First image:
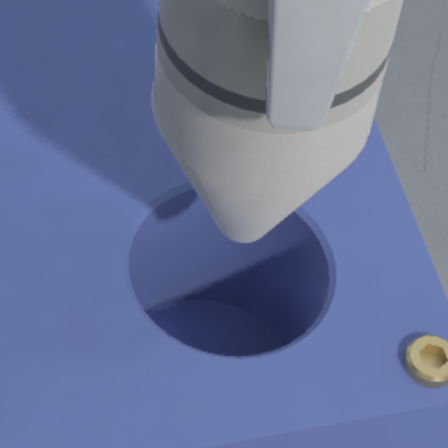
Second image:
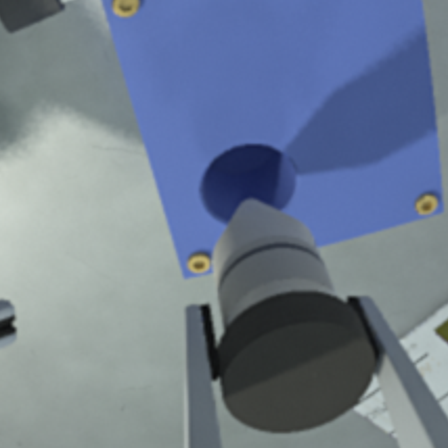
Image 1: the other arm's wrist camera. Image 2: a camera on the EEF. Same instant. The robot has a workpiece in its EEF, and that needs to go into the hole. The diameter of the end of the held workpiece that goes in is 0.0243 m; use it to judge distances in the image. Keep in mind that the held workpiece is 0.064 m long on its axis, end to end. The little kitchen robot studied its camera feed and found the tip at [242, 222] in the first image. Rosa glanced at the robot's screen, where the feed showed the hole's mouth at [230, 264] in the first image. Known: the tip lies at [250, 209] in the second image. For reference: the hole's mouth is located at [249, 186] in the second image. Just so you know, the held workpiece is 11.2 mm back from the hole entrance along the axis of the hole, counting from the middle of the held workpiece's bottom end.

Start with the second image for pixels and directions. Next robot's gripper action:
Swing the workpiece's back end 2° away from the viewer, pivoting on its tip. Move the workpiece 1.3 mm to the right. Then guide it straight in.
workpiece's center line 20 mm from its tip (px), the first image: [260, 115]
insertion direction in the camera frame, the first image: [-0.13, 0.63, 0.77]
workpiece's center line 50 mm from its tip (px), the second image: [286, 334]
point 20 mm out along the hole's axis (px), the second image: [260, 228]
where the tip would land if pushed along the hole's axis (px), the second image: [244, 186]
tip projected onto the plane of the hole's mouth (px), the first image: [230, 273]
